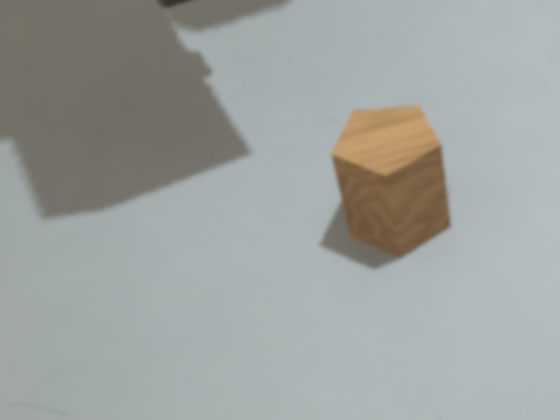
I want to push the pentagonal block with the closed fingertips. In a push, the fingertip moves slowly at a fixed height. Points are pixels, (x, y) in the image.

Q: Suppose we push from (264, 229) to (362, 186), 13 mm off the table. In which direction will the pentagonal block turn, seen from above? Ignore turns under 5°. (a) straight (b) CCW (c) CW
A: c
